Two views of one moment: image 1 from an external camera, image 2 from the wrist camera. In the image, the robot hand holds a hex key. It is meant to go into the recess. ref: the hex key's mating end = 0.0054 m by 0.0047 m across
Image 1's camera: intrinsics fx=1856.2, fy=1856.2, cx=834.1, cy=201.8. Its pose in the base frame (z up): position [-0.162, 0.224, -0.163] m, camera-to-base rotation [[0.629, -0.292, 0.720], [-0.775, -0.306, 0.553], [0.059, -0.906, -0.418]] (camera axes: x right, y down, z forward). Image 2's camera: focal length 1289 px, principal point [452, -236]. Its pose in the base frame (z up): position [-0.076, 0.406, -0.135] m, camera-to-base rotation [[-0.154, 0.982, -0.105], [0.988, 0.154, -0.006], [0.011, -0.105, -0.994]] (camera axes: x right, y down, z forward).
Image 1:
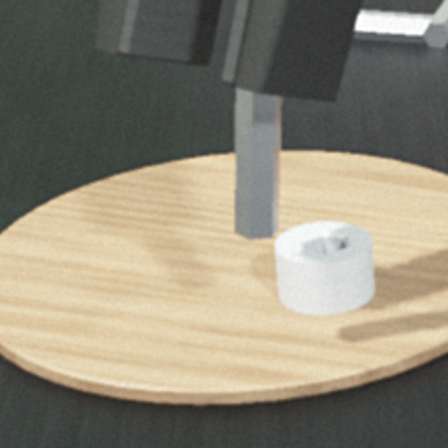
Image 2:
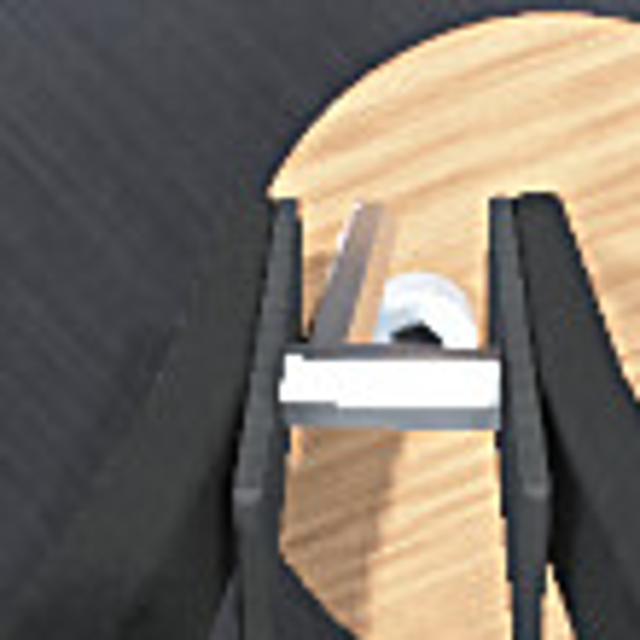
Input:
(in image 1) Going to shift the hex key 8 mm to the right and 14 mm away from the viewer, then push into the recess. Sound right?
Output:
No. Tilt the hex key's rear end 5 deg to the left, pivoting on its tip. Turn it 20 deg anticlockwise, as seen from its rear end. Then make that move, and slide it straight in.
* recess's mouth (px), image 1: [324, 242]
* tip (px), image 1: [256, 233]
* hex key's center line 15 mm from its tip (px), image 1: [258, 120]
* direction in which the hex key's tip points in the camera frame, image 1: [-0.13, 0.92, 0.38]
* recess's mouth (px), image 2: [418, 354]
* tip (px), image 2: [372, 222]
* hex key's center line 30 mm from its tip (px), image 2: [334, 350]
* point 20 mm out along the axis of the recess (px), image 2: [414, 433]
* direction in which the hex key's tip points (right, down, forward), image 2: [0.03, 0.03, 1.00]
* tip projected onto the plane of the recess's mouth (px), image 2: [376, 202]
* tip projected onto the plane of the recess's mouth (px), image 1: [261, 295]
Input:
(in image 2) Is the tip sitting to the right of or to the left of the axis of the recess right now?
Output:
left
